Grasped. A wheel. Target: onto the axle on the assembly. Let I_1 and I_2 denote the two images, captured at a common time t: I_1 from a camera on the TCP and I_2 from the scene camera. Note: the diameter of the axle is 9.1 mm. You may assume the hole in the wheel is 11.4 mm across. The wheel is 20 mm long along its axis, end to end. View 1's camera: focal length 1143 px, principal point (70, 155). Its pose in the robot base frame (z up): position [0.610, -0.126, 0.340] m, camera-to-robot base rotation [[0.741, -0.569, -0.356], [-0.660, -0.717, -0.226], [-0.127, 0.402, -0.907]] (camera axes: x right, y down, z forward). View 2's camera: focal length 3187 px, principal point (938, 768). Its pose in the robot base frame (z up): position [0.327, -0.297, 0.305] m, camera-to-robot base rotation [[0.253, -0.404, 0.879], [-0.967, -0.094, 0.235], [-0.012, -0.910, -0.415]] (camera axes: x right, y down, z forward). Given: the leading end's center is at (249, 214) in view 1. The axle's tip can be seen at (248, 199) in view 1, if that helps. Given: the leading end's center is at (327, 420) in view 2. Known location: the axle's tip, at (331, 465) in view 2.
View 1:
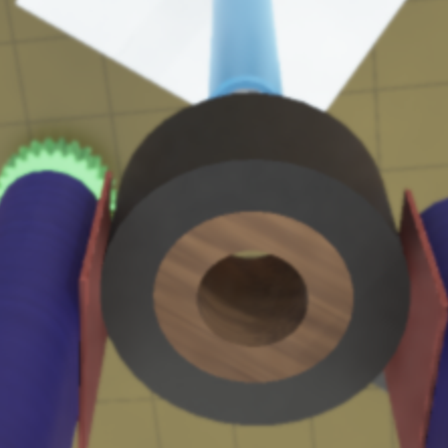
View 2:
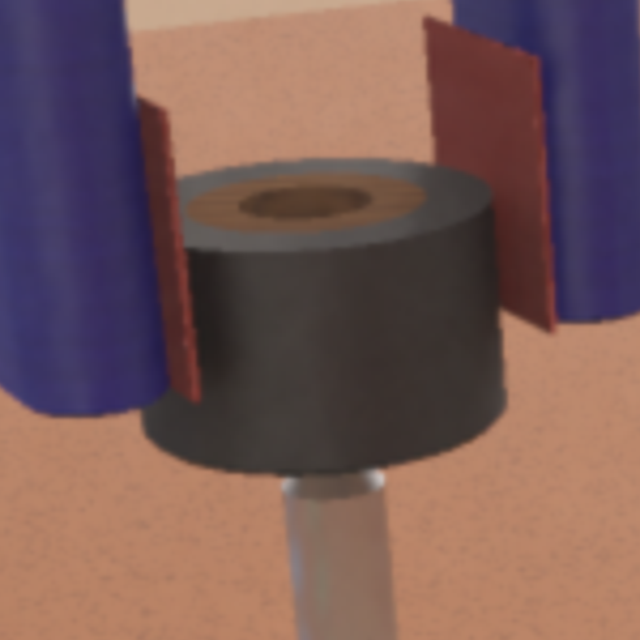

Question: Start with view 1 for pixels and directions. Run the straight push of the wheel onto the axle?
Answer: Yes. It's lined up and straight, so push it straight on.
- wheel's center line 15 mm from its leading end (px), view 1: (251, 278)
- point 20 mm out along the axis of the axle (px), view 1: (251, 281)
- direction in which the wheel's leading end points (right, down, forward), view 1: [0.13, -0.40, 0.91]
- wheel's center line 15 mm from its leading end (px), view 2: (311, 254)
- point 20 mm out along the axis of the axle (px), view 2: (310, 244)
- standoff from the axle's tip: 4.2 mm
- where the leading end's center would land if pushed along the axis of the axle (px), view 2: (331, 465)
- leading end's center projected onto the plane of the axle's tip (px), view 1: (248, 199)
